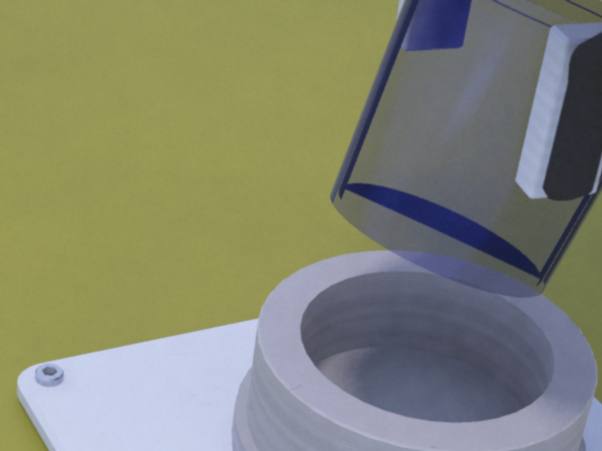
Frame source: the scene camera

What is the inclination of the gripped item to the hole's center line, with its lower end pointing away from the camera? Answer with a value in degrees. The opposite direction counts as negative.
-16.0

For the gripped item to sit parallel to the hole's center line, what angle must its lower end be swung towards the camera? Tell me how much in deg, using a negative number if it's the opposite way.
-16.0

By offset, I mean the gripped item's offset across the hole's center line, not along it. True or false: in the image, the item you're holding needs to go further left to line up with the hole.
False

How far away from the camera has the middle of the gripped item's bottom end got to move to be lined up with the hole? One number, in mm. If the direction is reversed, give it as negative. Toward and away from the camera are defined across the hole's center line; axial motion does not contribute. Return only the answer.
0

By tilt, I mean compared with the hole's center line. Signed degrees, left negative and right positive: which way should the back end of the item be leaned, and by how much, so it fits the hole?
-13.5°

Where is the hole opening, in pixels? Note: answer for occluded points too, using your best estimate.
(426, 342)

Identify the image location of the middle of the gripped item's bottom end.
(437, 239)

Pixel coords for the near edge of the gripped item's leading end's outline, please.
(437, 274)

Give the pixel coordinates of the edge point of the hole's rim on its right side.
(554, 367)

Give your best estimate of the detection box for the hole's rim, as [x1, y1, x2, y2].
[301, 271, 554, 422]

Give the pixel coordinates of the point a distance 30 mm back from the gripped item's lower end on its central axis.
(522, 61)

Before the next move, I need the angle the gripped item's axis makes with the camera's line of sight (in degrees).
75.3 degrees

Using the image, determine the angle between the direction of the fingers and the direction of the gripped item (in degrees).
20.8 degrees

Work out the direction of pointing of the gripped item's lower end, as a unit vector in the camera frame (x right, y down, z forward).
[-0.36, 0.86, 0.36]

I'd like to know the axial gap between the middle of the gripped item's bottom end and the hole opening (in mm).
20 mm

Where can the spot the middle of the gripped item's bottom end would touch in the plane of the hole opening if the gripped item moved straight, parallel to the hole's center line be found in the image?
(416, 341)
